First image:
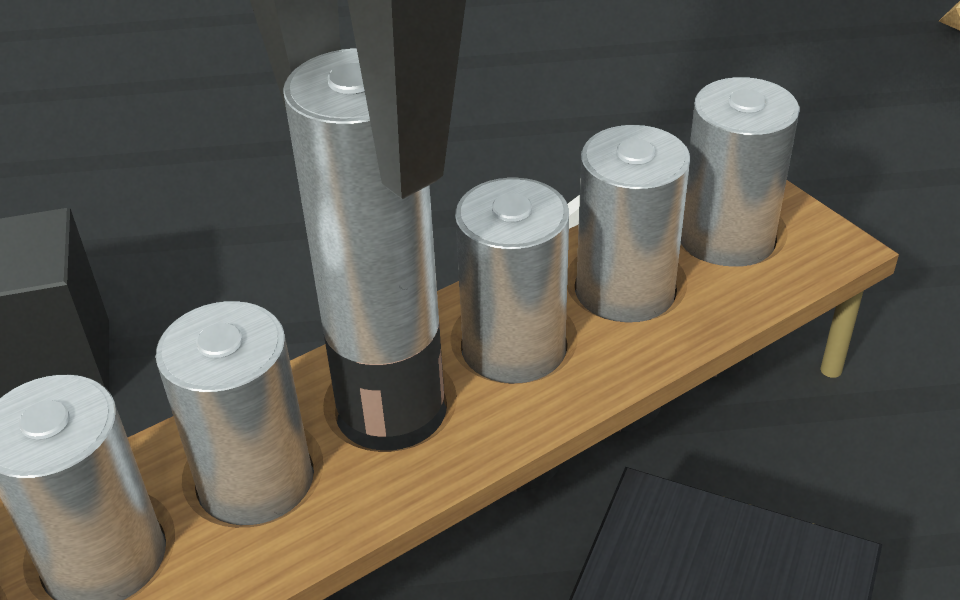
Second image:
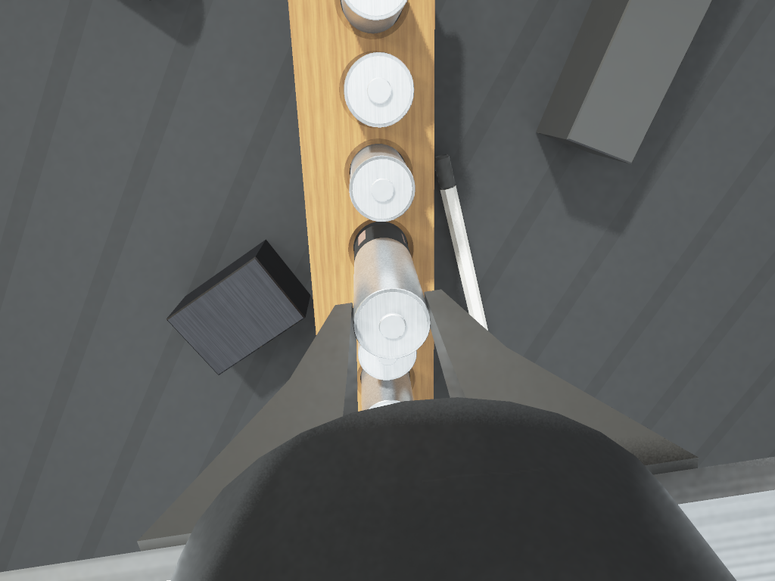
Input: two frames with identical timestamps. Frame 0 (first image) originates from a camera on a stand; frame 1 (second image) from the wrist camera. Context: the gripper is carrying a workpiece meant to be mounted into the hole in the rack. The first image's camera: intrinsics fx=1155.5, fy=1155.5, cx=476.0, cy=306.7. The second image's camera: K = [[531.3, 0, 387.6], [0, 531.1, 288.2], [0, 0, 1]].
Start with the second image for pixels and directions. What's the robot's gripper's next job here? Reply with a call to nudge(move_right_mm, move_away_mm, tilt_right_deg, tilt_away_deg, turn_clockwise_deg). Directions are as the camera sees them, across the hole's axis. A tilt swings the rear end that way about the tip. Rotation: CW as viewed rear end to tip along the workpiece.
nudge(0.0, 0.0, 0, 0, 0)
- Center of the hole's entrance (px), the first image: (390, 400)
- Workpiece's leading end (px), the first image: (389, 396)
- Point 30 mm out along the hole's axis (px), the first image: (375, 284)
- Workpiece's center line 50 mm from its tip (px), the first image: (365, 188)
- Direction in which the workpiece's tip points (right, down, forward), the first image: [0.03, 0.73, 0.68]
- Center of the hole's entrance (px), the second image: (381, 249)
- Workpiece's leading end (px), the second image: (381, 250)
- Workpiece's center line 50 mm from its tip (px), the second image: (388, 297)
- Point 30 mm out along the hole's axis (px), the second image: (384, 274)
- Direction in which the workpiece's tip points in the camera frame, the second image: [-0.05, -0.35, 0.93]
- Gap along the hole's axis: 1.0 mm
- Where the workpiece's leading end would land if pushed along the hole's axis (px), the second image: (381, 249)
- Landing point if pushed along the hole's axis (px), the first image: (390, 400)
